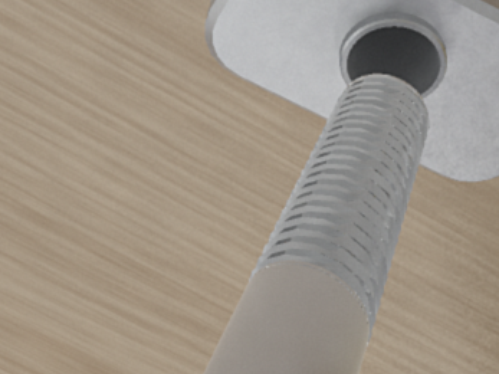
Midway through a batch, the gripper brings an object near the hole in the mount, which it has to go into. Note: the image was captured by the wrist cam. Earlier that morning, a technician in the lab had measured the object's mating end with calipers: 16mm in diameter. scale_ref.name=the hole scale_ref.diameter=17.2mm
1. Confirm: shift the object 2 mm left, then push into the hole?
Not yet. That move goes the wrong way. Swing the object's rear end 13 degrees right and 9 degrees away from the camera, pivoting on its tip. Shift the object 2 mm right. Then guide it straight in.
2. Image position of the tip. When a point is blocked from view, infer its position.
(383, 113)
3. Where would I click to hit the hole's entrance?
(393, 65)
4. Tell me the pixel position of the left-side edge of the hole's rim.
(346, 68)
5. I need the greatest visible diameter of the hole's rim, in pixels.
94
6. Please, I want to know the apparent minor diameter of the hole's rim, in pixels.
76
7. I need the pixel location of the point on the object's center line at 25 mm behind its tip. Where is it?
(351, 195)
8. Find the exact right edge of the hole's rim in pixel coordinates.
(440, 61)
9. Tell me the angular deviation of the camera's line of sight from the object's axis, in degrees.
31
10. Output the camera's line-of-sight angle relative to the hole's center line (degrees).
35
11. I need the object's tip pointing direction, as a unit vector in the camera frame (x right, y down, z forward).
[0.38, -0.34, 0.86]
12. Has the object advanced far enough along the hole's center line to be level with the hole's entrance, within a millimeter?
no
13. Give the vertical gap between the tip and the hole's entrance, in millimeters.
14
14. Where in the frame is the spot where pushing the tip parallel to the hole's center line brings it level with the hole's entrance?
(379, 65)
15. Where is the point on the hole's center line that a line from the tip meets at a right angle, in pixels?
(398, 112)
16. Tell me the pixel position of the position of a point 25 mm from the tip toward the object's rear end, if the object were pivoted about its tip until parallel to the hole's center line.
(392, 219)
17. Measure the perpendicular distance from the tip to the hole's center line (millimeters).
2
